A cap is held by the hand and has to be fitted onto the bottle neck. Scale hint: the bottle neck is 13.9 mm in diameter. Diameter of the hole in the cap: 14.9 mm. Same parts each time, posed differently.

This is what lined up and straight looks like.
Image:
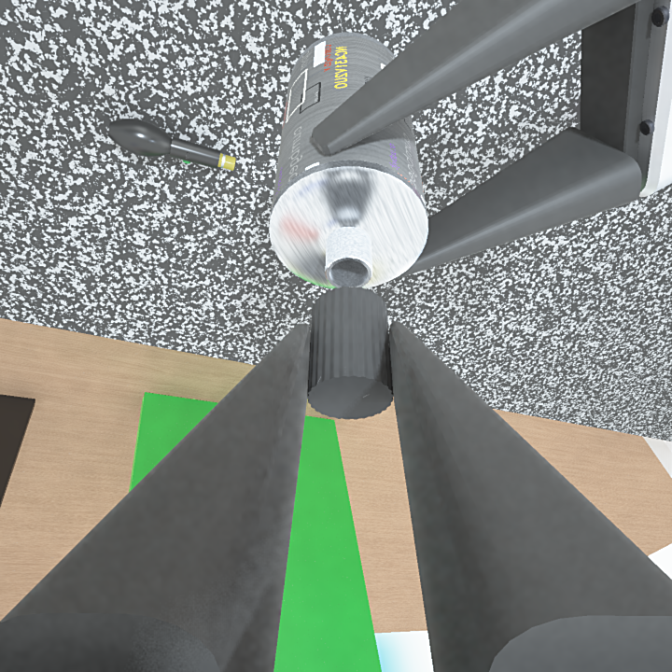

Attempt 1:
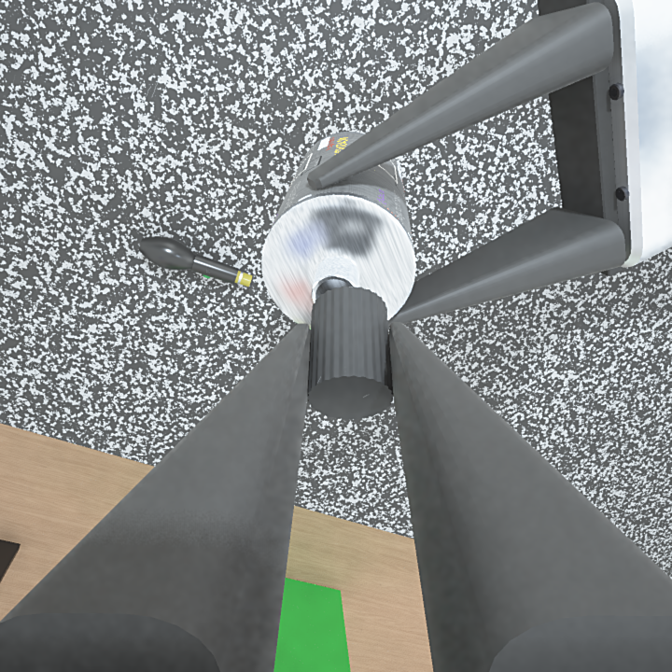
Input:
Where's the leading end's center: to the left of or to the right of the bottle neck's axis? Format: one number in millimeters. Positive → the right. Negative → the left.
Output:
4.6

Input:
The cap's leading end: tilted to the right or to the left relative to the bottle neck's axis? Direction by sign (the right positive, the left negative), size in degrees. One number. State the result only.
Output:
-4
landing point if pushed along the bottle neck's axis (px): (350, 294)
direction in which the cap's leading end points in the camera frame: [0.01, -0.79, 0.61]

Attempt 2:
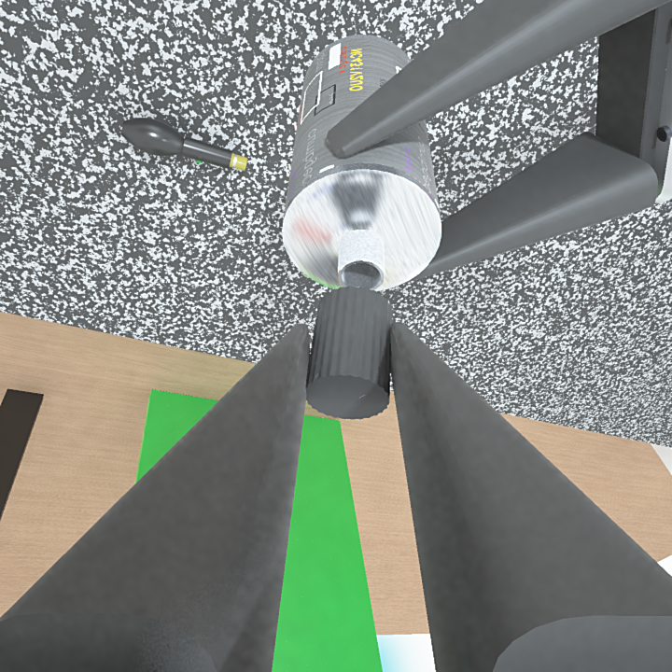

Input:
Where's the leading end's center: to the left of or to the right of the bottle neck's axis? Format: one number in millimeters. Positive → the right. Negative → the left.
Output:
-1.8

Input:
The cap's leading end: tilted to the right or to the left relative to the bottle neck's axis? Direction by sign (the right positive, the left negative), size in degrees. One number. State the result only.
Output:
4
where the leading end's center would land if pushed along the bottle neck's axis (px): (355, 276)
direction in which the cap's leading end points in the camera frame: [0.10, -0.79, 0.61]

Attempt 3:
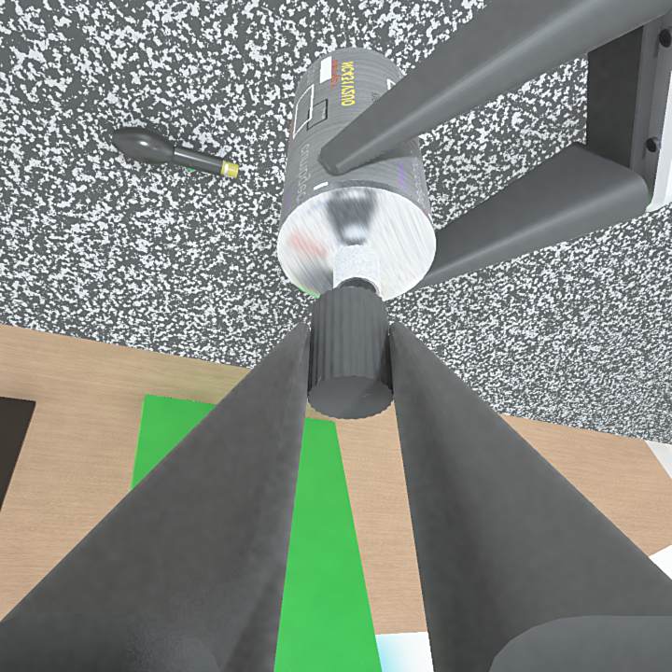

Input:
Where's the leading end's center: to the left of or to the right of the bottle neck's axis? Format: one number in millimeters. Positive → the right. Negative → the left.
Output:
-2.3

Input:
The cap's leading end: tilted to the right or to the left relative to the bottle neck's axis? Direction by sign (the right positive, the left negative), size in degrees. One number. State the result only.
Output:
0
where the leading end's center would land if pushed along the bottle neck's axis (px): (348, 284)
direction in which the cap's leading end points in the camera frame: [0.01, -0.79, 0.61]

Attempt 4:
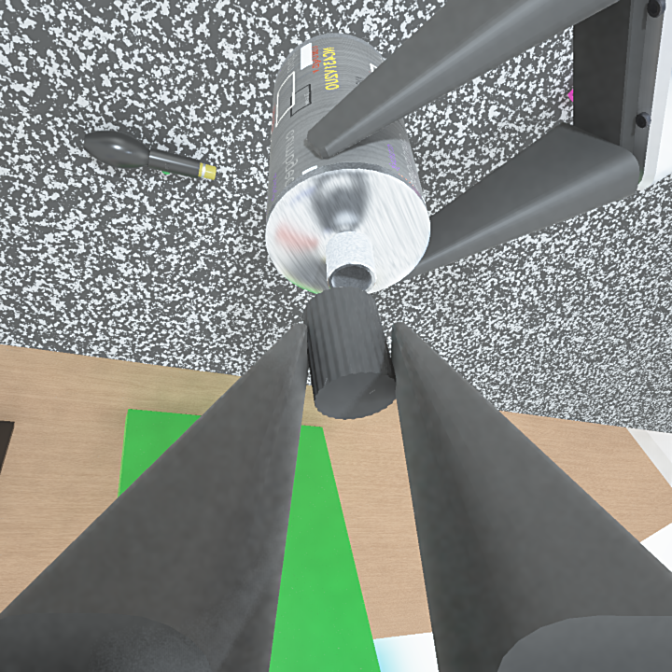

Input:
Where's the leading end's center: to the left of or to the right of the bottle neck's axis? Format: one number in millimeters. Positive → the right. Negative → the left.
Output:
-4.2

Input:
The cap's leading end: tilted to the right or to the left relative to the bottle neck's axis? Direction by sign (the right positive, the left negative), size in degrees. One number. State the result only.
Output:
-6
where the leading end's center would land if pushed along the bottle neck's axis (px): (337, 289)
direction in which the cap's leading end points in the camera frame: [-0.15, -0.76, 0.63]

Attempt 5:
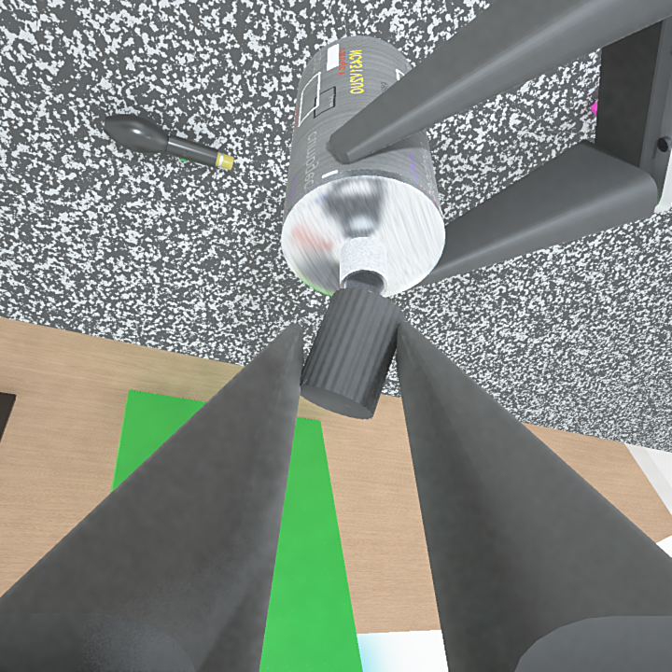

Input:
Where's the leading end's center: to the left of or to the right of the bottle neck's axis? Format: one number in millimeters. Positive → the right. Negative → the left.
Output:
1.0

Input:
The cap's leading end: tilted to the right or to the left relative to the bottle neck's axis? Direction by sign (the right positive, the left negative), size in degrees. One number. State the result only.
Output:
21
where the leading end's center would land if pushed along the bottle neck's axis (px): (367, 282)
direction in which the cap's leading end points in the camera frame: [0.34, -0.87, 0.35]
